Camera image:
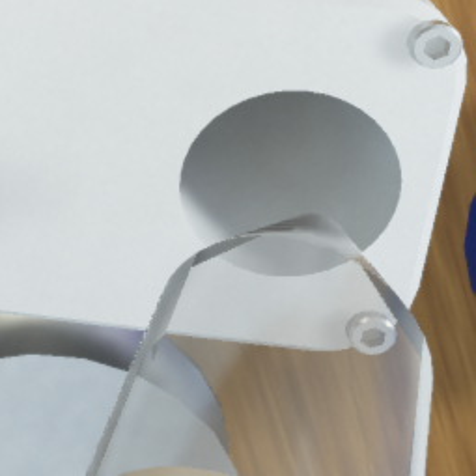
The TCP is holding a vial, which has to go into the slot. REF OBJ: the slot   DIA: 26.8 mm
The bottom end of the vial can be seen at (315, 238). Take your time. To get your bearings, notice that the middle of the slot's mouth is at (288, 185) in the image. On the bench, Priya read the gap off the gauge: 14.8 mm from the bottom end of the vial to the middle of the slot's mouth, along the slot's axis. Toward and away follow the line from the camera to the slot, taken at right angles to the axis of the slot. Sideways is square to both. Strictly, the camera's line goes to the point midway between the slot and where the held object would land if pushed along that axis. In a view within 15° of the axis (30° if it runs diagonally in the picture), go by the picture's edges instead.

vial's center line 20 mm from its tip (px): (292, 332)
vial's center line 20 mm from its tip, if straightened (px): (365, 346)
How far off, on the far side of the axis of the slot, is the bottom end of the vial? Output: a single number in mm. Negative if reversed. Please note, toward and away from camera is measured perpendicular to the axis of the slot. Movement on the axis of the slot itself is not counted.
-1.6
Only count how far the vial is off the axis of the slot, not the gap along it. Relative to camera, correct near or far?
Far
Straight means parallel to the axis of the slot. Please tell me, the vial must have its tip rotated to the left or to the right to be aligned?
To the left.
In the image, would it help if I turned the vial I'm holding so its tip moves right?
No
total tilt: 20.0°
